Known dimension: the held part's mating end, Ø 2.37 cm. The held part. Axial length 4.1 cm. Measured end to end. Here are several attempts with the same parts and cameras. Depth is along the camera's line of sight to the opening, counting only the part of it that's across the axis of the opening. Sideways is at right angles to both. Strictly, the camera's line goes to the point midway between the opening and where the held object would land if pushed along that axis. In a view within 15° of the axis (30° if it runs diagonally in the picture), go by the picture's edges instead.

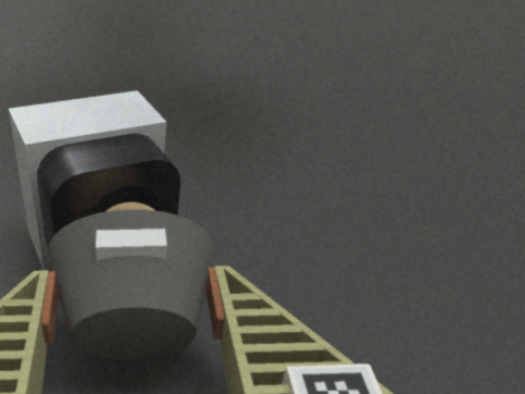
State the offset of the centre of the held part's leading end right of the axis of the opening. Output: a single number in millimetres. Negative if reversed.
+0.2
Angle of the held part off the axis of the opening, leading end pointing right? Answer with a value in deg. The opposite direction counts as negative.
+18
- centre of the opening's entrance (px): [124, 221]

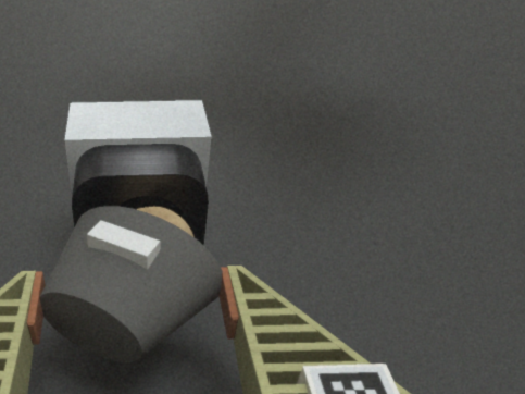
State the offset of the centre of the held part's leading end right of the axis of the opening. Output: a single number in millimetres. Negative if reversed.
+4.9
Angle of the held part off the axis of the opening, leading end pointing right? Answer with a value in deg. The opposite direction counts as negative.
+31
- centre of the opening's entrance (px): [146, 229]

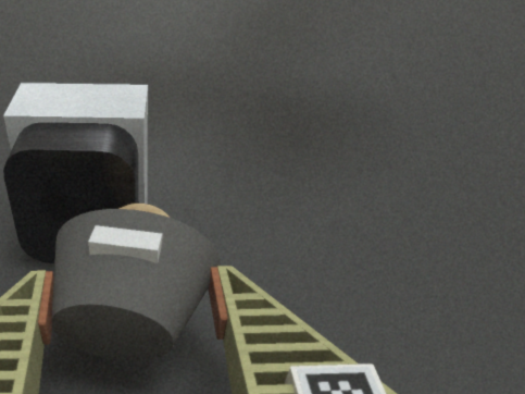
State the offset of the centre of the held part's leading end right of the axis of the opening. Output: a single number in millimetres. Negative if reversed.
+21.0
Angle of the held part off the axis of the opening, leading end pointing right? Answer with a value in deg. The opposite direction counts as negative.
+8
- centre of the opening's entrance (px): [78, 205]

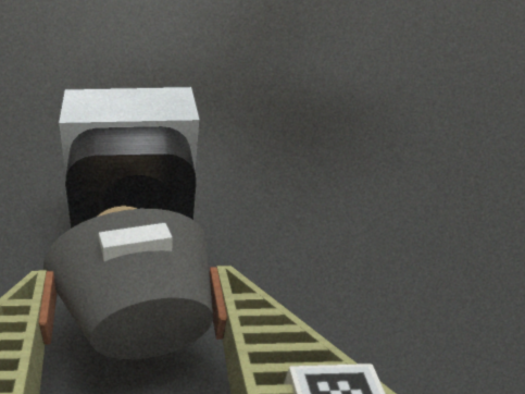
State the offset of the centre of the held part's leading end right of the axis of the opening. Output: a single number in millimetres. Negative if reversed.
-5.7
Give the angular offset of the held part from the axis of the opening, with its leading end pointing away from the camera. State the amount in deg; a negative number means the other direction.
+4
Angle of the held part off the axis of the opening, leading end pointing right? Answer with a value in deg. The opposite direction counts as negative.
-11
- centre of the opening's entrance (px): [137, 208]

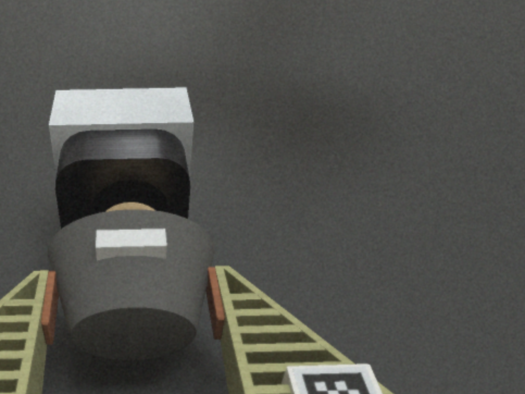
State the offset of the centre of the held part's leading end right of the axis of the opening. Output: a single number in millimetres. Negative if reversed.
0.0
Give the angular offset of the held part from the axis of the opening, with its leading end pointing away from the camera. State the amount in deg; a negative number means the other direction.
0
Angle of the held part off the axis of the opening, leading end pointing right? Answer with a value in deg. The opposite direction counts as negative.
0
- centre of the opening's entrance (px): [130, 213]

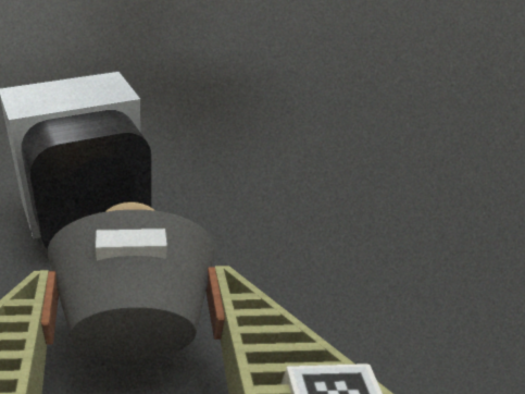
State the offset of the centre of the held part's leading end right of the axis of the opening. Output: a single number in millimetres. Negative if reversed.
+2.7
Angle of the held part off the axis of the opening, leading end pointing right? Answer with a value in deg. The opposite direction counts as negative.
+16
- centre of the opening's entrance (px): [100, 190]

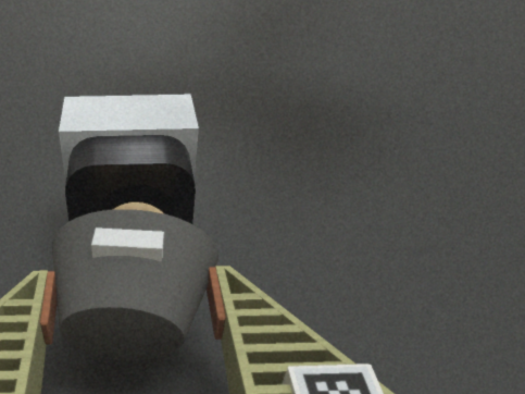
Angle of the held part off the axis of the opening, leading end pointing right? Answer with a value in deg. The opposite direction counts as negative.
+7
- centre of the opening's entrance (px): [137, 216]
